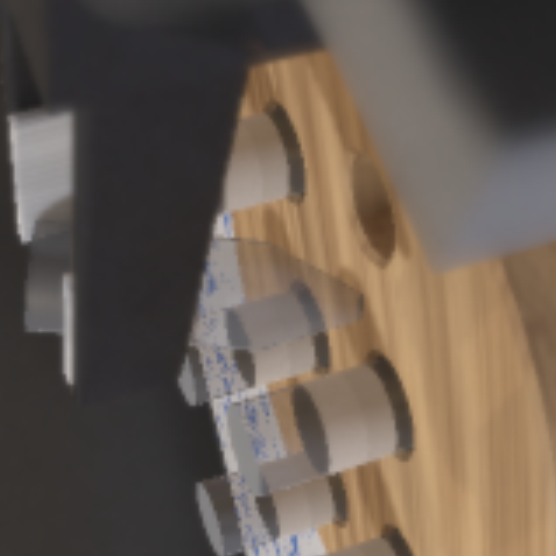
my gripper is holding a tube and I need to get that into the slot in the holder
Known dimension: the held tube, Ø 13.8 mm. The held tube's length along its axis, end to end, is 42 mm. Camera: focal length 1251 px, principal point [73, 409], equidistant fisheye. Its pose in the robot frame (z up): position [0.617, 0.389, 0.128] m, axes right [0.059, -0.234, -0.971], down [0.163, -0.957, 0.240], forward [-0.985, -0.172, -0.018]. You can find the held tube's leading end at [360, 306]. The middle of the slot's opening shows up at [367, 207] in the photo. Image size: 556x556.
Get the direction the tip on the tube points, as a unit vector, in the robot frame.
[0.09, -0.32, -0.94]
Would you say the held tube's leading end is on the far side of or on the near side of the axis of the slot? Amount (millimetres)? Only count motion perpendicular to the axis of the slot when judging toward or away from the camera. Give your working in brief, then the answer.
Tip at [360, 306], slot at [367, 207]
Gap along the axis ≈ 8.5 mm
Pushed straight in, it lands at [420, 289]
Its miss has a component of 29.0 px to the near side
Scale that way ≈ 2.77 px/mm
Offset = 29.0 / 2.77 = 10.5 mm
Answer: 10.5 mm to the near side
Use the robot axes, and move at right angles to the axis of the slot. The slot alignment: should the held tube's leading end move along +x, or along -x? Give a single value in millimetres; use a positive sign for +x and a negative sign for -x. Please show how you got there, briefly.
Move toward the bottom of the picture ≈ -12.2 mm, along [0.12, -0.99, -0.04]
Move to the far side ≈ 10.5 mm, along [-0.99, -0.12, 0.08]
x: -12.2 × 0.12 + 10.5 × -0.99 = -11.9 mm
Answer: -11.9
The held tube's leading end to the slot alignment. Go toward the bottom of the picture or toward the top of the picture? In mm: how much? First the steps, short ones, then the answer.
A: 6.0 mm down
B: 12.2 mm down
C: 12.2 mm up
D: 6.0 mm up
Tip at [360, 306], slot at [367, 207]
Gap along the axis ≈ 8.5 mm
Pushed straight in, it lands at [420, 289]
Its miss has a component of 92.9 px toward the bottom of the picture
Scale that way ≈ 7.61 px/mm
Offset = 92.9 / 7.61 = 12.2 mm
Answer: C
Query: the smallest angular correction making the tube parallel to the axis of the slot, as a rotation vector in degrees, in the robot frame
[20, 10, -1]
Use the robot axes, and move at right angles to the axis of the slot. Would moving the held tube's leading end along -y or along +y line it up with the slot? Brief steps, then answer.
Move toward the bottom of the picture ≈ -12.2 mm, along [0.12, -0.99, -0.04]
Move to the far side ≈ 10.5 mm, along [-0.99, -0.12, 0.08]
y: -12.2 × -0.99 + 10.5 × -0.12 = 10.8 mm
Answer: +y
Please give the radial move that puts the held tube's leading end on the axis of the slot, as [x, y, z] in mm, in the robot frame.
[-11.8, 10.9, 1.3]
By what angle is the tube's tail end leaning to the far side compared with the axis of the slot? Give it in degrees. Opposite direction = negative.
8
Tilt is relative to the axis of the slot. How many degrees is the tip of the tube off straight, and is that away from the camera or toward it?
8°, toward the camera
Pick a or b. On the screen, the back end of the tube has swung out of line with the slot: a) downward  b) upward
b
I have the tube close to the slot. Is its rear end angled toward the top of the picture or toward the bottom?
Top
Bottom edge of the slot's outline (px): [381, 260]
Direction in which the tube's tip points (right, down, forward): [1.00, 0.09, -0.02]
